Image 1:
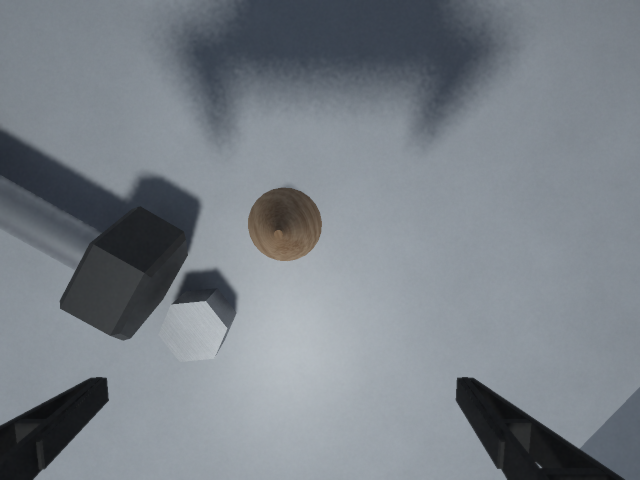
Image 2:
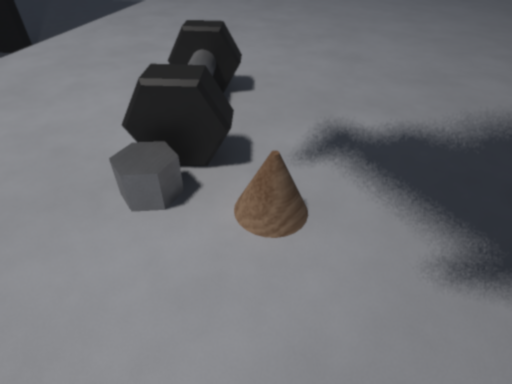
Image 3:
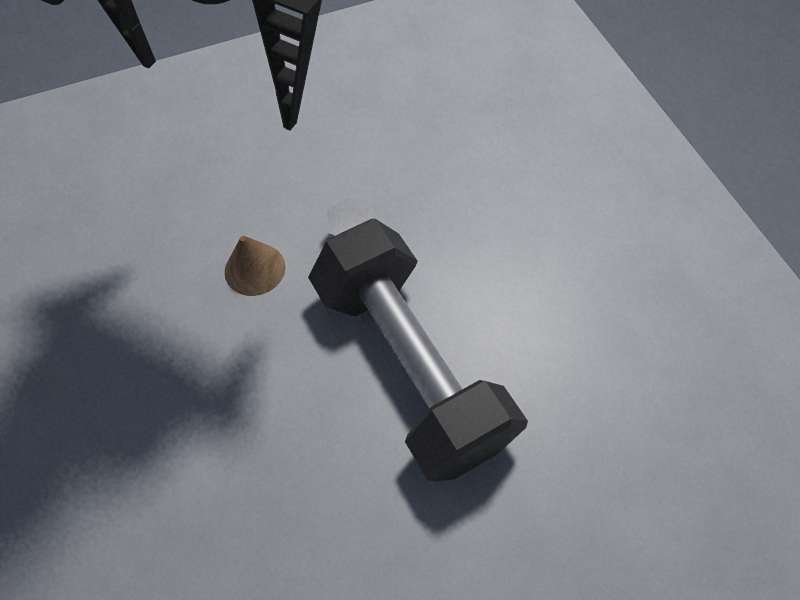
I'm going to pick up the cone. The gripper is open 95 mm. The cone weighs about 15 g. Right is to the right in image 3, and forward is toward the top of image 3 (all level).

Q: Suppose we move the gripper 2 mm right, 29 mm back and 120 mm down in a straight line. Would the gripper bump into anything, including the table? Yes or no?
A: Yes
